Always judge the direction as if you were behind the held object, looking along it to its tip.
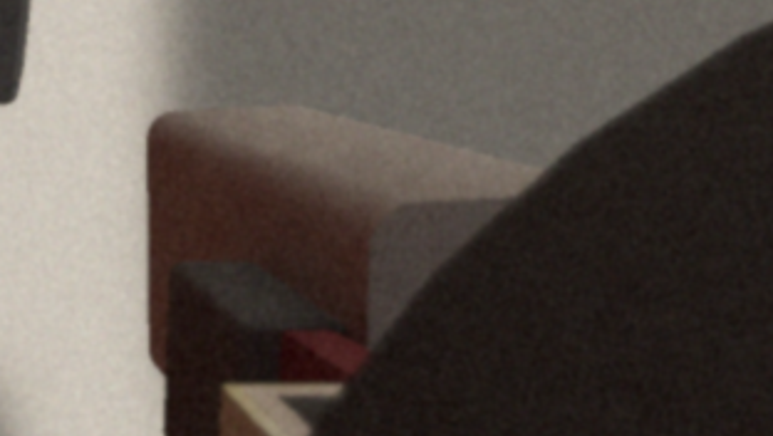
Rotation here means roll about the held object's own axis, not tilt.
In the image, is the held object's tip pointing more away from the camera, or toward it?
Away
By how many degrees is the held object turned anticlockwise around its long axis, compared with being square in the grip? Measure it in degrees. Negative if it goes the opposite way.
3
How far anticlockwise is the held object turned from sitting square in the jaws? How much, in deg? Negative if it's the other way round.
3
